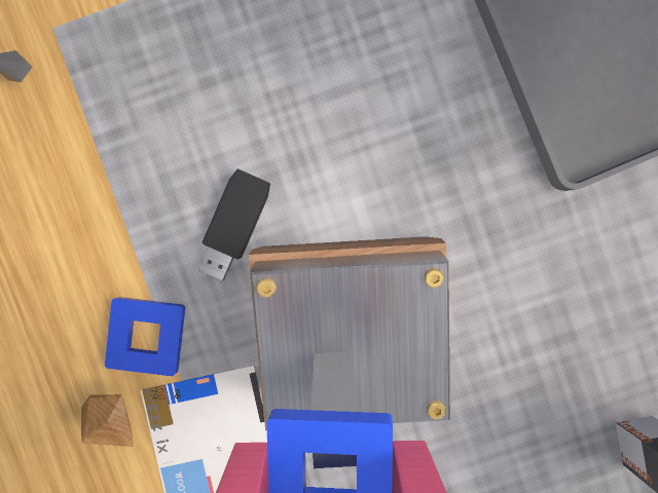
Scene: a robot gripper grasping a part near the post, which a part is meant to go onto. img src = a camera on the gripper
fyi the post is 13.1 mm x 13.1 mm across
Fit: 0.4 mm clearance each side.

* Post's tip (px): (335, 446)
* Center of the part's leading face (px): (331, 465)
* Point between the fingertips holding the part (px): (330, 469)
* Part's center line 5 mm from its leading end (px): (329, 476)
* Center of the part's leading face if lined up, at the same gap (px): (335, 458)
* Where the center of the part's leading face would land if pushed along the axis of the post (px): (331, 453)
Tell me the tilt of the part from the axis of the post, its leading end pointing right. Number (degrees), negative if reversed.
6
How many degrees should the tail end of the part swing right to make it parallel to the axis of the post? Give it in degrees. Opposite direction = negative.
6
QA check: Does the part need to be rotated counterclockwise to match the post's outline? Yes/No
Yes
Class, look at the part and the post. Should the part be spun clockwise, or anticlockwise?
anticlockwise
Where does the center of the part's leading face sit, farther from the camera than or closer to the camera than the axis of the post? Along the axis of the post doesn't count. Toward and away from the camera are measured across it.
Farther
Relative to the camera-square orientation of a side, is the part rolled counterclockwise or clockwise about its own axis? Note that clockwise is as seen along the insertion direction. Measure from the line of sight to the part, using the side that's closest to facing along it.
Counterclockwise
